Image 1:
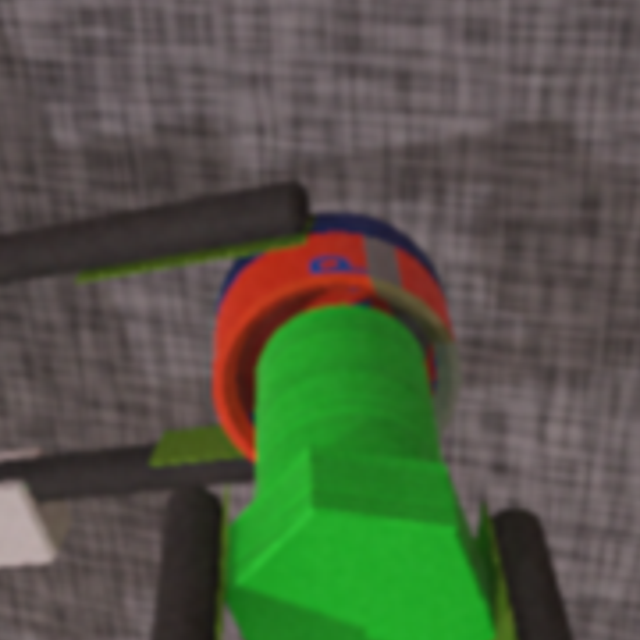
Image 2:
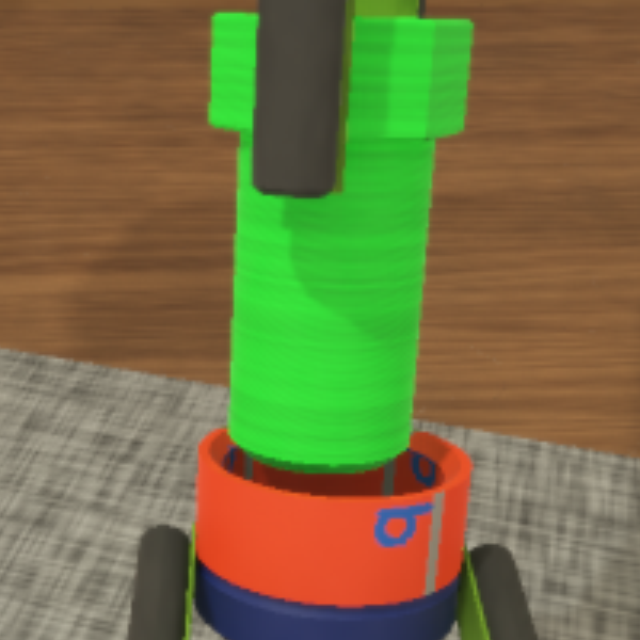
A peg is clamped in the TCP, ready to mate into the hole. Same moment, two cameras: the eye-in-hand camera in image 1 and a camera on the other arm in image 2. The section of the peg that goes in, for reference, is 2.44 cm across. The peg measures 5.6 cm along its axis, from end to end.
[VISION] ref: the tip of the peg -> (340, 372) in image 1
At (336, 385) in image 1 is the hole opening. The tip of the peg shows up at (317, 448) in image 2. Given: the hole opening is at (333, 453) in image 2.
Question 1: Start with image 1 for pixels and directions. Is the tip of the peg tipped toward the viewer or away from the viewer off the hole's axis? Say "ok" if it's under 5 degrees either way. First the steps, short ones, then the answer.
If it were straight, the peg would be seen about 30° from end-on
It's seen about 30° from end-on
Its tail end leans 30 - 30 = 0°
Answer: ok
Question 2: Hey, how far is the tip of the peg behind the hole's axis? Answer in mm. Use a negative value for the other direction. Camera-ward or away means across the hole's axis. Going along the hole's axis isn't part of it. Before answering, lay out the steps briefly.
Image 1: tip at (340, 372), hole at (336, 385)
Image 2: tip at (317, 448), hole at (333, 453)
Let g be the gap along the axis, d the offset away from image 1's camera, and s the offset to the right in image 1
s ≈ 0.9 mm
In image 1 it looks -1.9 mm out along the axis: 0.51 g + 0.86 d = -1.9
In image 2 it looks 0.6 mm out along the axis: 0.95 g - 0.03 d + 0.31 s = 0.6
Solving: g = 0.3 mm, d = -2.4 mm
Answer: -2.4
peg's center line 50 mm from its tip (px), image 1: (357, 587)
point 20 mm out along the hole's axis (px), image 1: (342, 460)
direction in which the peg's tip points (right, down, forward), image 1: [0.08, -0.51, 0.85]
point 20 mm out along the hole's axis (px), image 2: (344, 307)
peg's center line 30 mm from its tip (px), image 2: (331, 226)
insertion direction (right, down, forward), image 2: [-0.03, 0.95, 0.32]
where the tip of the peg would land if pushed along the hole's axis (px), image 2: (317, 450)
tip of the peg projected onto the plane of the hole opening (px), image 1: (340, 371)
